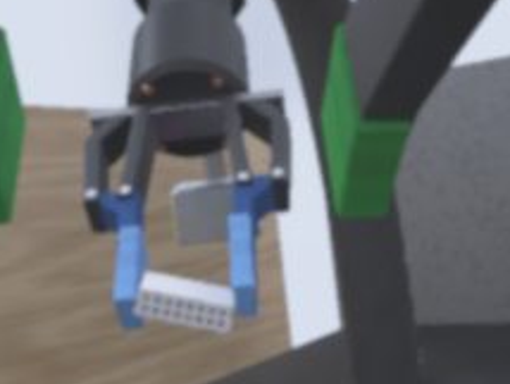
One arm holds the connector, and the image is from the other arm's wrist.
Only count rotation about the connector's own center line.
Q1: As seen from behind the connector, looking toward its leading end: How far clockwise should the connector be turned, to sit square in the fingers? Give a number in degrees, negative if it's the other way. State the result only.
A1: 18
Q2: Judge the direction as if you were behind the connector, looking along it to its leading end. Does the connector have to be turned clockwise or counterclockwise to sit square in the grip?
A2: Clockwise
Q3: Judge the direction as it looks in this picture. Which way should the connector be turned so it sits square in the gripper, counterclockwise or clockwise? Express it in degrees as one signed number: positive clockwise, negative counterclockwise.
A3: -18
